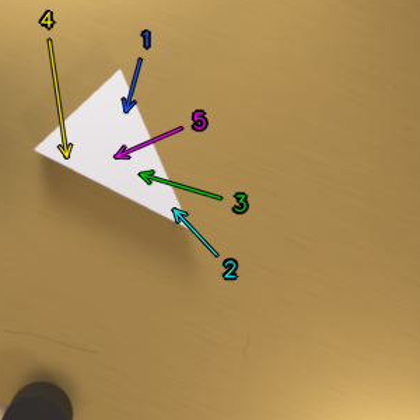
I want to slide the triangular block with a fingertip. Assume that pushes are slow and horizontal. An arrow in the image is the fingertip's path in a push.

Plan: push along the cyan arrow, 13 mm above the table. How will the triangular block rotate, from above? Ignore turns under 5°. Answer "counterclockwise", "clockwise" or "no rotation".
no rotation
